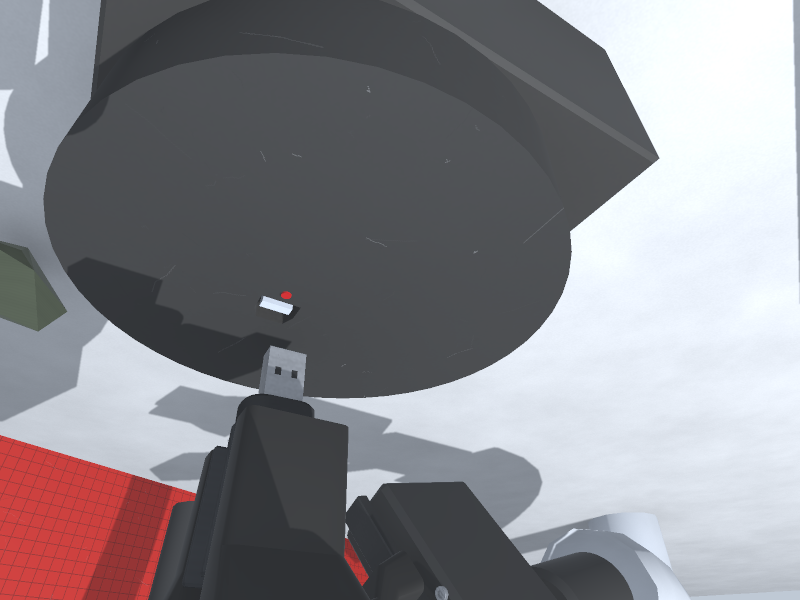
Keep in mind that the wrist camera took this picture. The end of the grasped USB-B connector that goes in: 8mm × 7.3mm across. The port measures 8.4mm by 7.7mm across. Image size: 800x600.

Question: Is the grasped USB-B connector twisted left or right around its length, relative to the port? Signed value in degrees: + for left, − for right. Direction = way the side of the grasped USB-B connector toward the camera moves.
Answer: 0.2
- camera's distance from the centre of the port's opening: 10.7 cm
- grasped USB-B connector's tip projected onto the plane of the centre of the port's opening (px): (286, 338)
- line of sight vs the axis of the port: 55.9°
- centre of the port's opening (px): (275, 311)
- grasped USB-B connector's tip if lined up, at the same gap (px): (271, 331)
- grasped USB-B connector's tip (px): (282, 357)
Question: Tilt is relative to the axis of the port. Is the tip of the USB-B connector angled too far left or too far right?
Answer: Too far left
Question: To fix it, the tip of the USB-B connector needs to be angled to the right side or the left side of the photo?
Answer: It needs to be angled to the right side.
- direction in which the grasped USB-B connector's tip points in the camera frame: [-0.05, -0.77, 0.63]
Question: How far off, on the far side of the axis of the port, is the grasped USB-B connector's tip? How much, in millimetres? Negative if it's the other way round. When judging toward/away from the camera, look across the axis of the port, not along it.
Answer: 10.0
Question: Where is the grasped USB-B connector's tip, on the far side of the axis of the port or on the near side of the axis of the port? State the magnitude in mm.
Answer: far side, 10.0 mm
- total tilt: 3.4°
